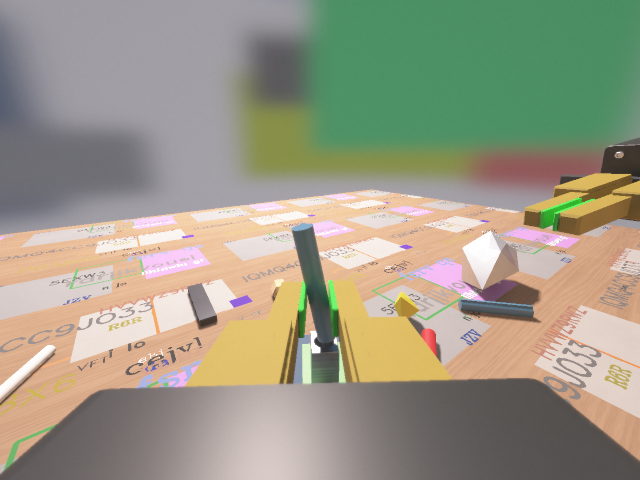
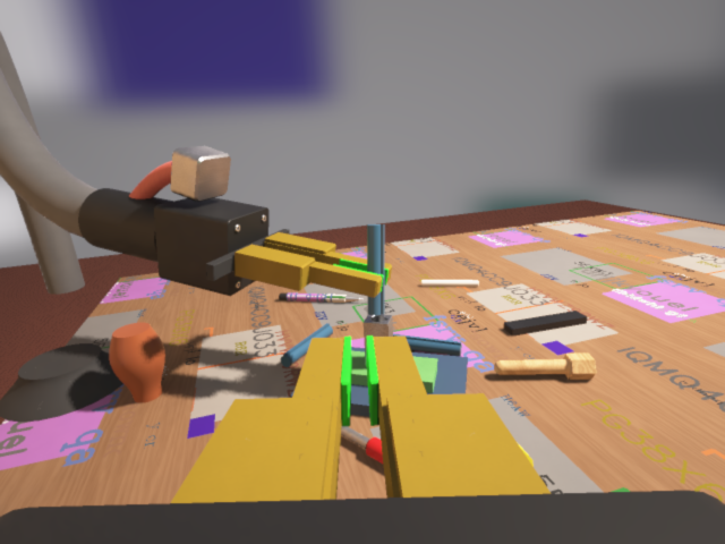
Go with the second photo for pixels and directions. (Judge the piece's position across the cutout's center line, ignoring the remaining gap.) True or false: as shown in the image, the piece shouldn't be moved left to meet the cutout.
True
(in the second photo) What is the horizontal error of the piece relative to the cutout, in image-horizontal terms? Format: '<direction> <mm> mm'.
left 2.1 mm
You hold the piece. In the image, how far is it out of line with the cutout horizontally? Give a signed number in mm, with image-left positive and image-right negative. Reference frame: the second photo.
+2.1 mm
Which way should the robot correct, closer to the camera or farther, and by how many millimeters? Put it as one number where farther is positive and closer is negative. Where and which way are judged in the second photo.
+0.9 mm
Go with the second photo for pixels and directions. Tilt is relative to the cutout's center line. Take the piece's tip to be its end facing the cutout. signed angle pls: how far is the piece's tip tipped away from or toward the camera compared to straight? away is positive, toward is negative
-10°
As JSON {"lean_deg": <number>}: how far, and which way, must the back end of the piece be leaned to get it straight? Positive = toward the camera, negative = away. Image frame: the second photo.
{"lean_deg": 10}
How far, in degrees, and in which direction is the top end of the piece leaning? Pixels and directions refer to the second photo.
3° to the right
